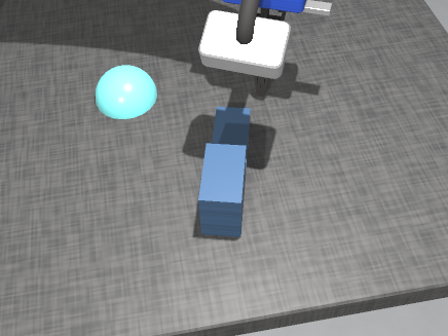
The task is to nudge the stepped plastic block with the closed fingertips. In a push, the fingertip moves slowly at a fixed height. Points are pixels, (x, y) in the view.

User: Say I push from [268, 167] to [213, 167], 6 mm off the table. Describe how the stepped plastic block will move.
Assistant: It slides, and turns counterclockwise by about 30° (seen from above).
